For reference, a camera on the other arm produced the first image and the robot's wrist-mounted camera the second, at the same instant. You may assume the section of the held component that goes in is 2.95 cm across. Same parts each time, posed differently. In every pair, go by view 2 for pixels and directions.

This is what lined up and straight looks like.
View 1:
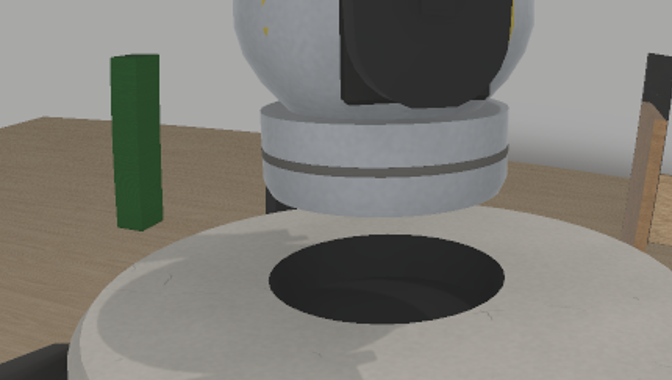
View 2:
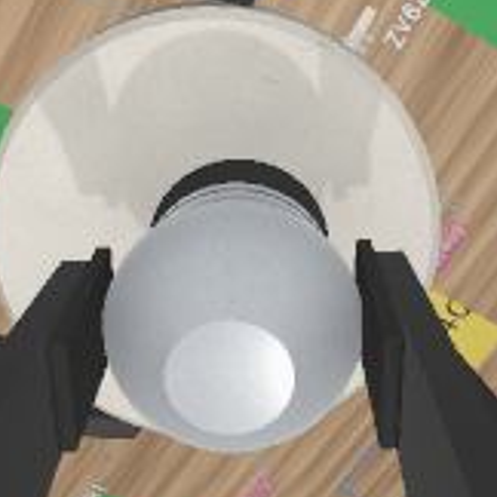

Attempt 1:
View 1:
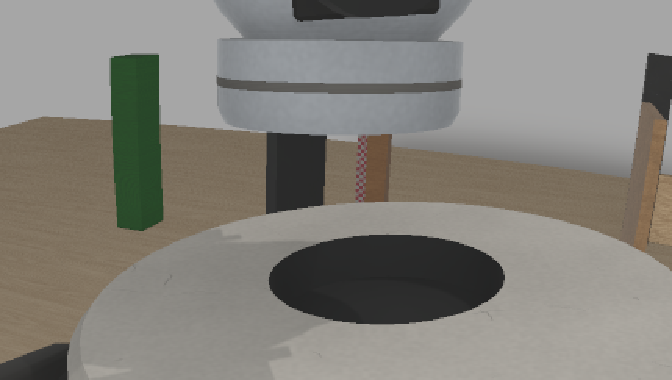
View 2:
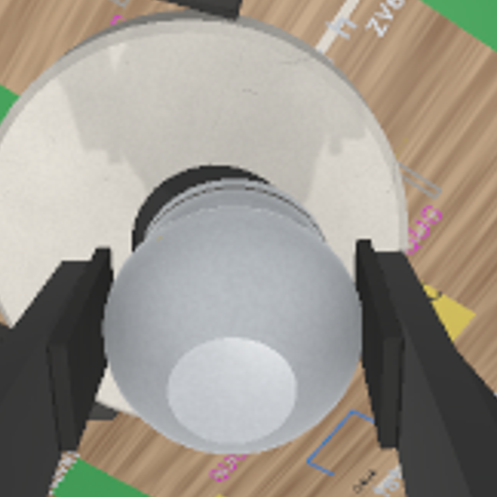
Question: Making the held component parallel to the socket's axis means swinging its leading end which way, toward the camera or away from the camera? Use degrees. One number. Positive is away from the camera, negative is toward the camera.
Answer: 2.5

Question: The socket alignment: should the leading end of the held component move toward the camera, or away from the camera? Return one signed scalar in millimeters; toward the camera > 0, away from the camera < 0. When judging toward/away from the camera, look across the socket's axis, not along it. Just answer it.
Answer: -5
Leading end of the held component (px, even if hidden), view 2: (234, 264)
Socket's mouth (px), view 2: (215, 246)
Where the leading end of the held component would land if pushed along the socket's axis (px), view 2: (235, 220)
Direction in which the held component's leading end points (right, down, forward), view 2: [0.11, -0.27, 0.96]

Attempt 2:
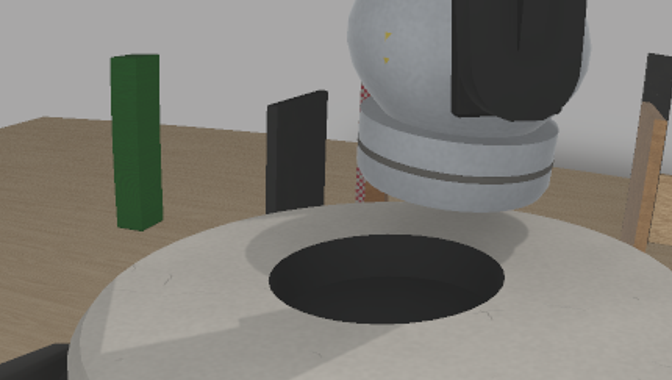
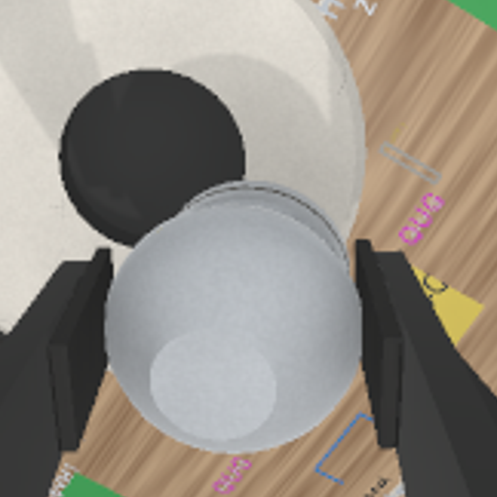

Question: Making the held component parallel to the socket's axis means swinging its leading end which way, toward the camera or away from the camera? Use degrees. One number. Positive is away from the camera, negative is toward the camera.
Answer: 4.8

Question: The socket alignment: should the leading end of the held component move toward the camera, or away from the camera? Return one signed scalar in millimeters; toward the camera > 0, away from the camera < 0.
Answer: 11
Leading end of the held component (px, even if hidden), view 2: (255, 266)
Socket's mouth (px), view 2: (151, 162)
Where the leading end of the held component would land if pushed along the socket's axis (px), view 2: (255, 249)
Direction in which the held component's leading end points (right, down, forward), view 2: [0.27, -0.24, 0.93]

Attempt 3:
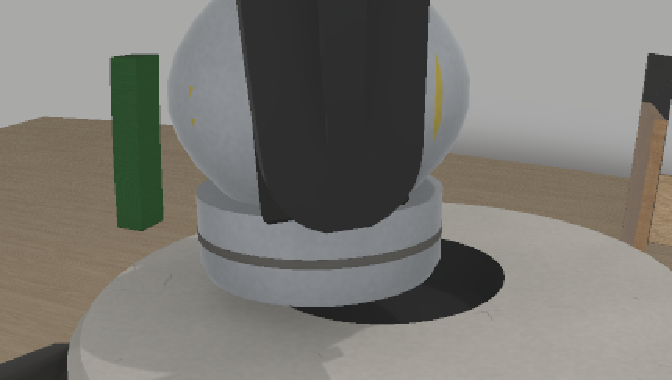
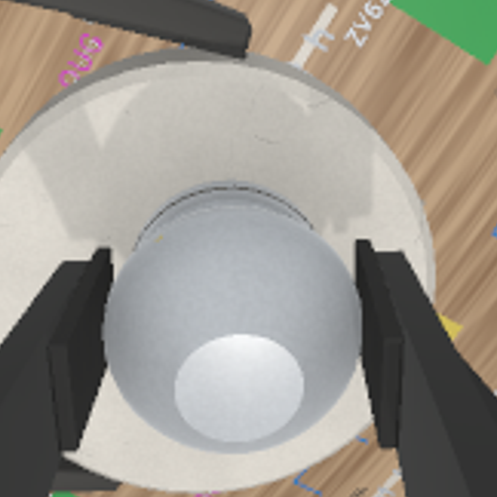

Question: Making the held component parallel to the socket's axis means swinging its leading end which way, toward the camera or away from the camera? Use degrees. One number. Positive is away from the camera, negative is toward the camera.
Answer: 1.8

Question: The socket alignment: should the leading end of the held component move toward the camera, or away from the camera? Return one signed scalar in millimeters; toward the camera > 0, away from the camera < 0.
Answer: -9
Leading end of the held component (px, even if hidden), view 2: (226, 266)
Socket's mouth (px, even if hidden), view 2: (228, 308)
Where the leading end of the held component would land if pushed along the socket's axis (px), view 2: (226, 259)
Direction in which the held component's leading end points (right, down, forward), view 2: [0.05, -0.25, 0.97]

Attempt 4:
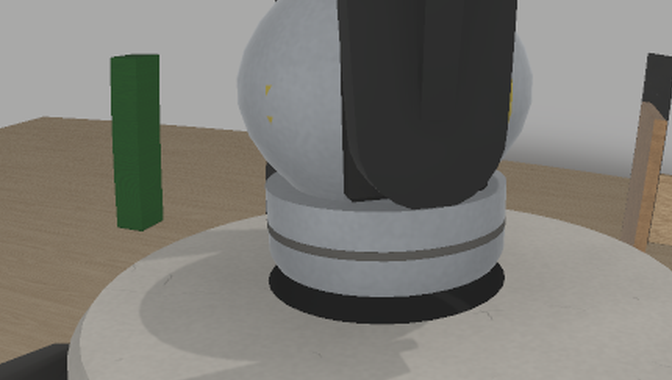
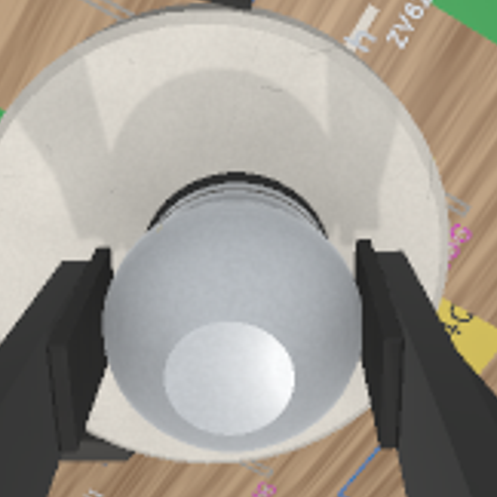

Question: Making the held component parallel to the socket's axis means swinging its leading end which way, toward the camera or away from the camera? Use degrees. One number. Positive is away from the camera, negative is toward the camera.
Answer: -0.1

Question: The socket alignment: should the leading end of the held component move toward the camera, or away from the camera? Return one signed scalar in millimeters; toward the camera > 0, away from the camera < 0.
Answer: 0
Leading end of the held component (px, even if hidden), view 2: (236, 271)
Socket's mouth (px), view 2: (235, 264)
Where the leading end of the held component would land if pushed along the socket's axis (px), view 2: (237, 265)
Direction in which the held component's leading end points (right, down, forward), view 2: [0.13, -0.19, 0.97]

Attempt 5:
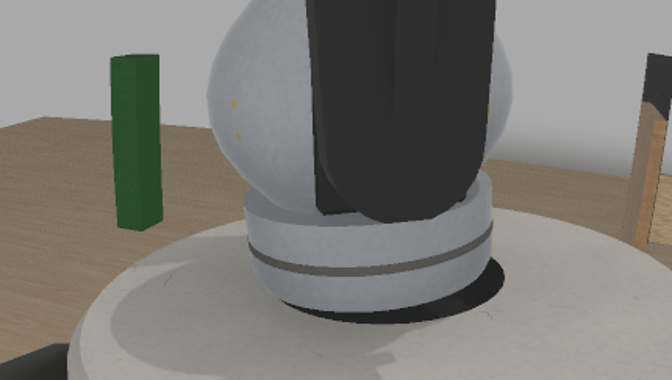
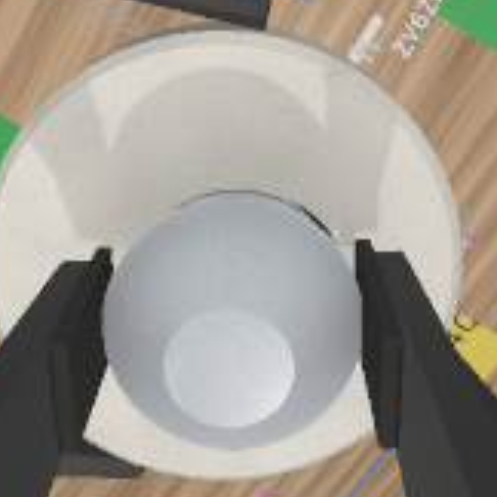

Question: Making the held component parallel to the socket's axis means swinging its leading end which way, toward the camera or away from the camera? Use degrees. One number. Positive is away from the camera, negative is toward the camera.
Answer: -3.2

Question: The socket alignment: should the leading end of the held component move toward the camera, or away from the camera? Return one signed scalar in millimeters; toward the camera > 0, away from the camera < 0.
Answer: -2
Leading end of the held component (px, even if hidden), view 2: (237, 275)
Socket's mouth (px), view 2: (249, 283)
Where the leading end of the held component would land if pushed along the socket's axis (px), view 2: (237, 270)
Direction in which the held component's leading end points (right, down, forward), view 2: [0.14, -0.13, 0.98]
